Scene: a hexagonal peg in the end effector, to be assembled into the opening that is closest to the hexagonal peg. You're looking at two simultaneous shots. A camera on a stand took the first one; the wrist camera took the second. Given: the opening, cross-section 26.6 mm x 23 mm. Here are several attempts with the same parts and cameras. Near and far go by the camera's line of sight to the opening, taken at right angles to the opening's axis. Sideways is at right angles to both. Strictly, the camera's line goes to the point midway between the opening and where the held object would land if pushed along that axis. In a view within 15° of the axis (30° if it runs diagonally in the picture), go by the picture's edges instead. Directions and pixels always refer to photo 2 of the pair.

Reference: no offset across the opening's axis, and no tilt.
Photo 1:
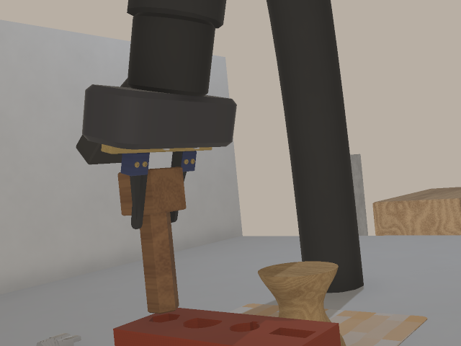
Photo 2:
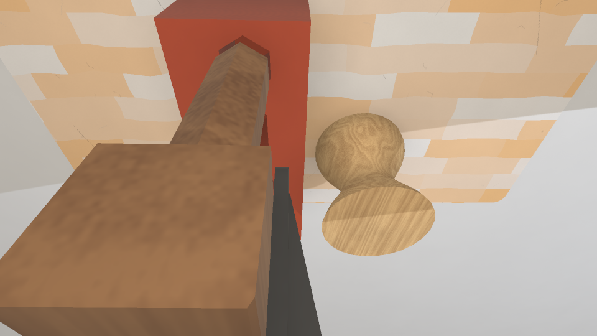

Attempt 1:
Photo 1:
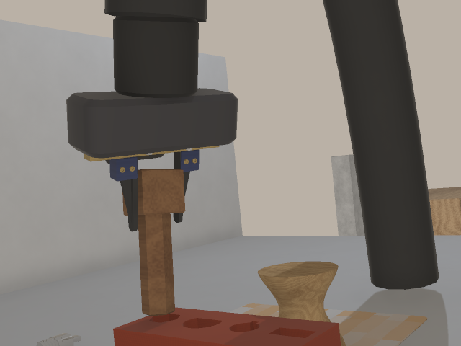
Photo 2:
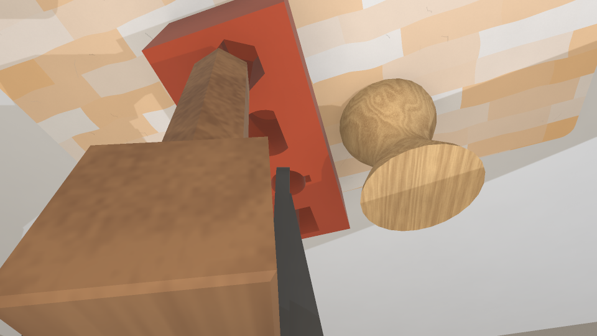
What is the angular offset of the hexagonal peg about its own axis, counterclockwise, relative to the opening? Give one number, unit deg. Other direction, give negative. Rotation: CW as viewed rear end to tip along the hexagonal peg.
-18

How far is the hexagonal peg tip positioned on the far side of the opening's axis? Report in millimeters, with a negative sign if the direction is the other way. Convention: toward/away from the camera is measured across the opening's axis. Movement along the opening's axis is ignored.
4

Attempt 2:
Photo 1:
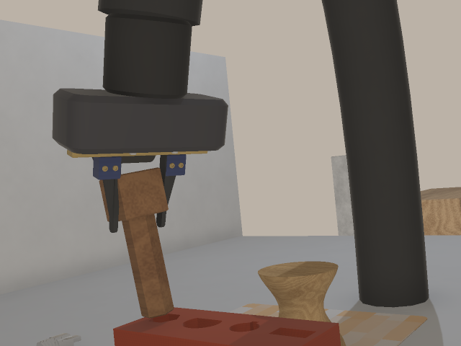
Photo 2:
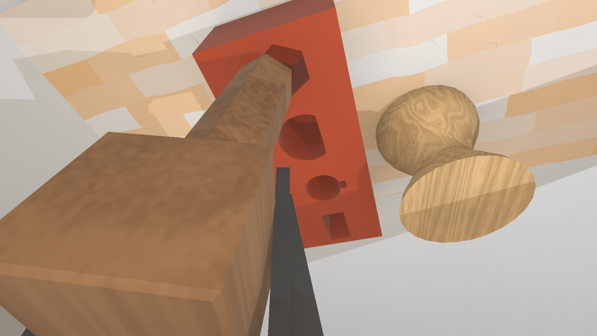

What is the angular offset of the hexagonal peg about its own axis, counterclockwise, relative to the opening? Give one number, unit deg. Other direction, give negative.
-18

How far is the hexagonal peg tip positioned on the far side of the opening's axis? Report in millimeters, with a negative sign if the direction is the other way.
4

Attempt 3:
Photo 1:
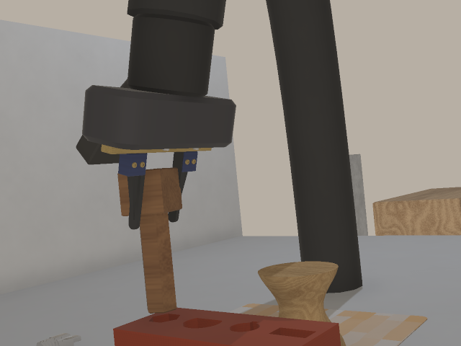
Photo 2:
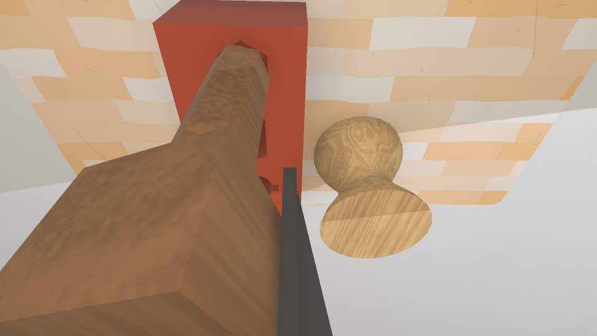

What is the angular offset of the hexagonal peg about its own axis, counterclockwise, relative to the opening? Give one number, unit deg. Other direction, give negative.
19

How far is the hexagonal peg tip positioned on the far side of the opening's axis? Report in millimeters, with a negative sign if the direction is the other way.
-2

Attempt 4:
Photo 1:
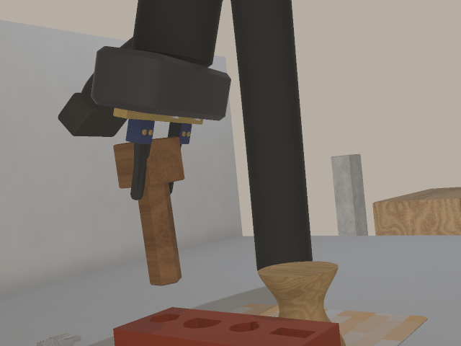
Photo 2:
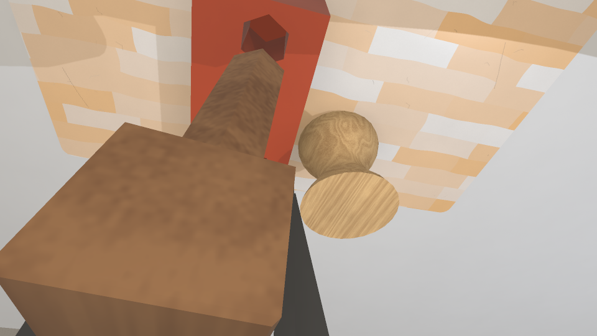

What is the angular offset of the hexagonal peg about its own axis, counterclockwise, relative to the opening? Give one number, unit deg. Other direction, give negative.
-3

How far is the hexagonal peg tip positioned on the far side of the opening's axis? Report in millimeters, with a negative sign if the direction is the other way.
6
